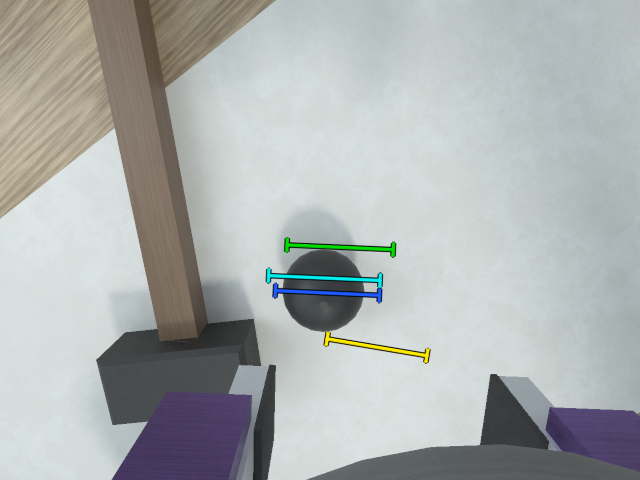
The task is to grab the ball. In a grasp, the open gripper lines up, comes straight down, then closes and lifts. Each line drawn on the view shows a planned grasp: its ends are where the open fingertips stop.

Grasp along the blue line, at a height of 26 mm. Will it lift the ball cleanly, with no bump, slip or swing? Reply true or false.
true

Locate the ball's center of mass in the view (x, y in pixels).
(323, 290)
